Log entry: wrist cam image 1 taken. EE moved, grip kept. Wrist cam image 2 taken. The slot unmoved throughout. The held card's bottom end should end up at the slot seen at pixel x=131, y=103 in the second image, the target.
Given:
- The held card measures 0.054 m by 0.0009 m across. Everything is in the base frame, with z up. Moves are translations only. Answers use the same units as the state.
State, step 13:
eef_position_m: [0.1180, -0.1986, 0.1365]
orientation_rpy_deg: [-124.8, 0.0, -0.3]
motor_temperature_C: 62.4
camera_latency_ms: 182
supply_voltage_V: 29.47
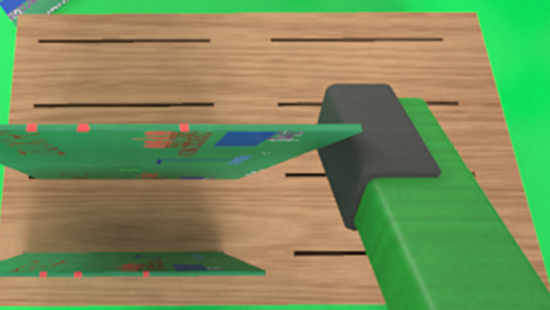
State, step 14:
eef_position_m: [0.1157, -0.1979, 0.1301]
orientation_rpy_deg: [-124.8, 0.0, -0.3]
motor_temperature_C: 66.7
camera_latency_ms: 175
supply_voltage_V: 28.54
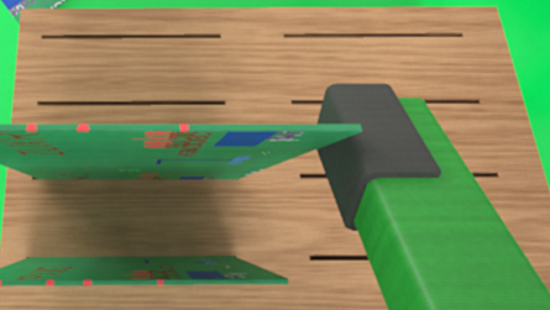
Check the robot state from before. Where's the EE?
[0.1157, -0.1979, 0.1301]
